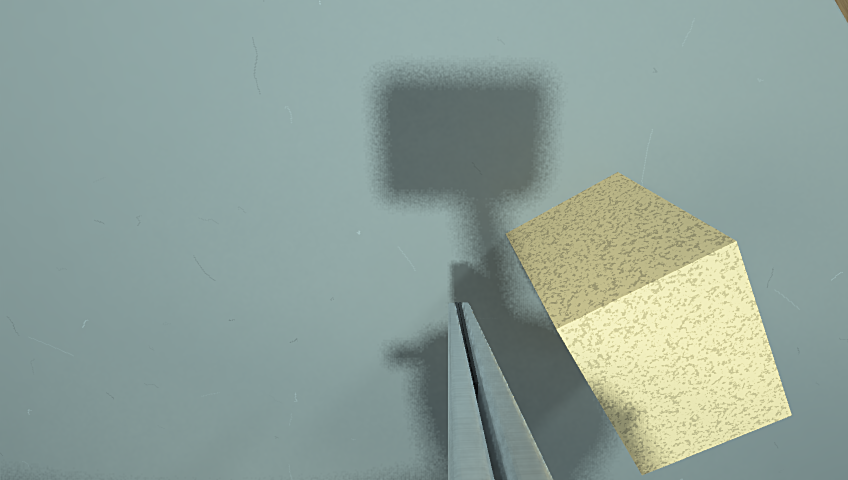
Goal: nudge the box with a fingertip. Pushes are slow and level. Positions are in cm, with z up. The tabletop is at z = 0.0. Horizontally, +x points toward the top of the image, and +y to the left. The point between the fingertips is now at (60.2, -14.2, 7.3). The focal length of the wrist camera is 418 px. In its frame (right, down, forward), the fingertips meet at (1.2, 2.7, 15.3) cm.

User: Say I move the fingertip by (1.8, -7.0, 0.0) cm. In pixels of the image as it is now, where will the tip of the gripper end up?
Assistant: (656, 264)

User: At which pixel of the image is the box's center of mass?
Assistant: (628, 312)

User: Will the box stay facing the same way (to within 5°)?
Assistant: No
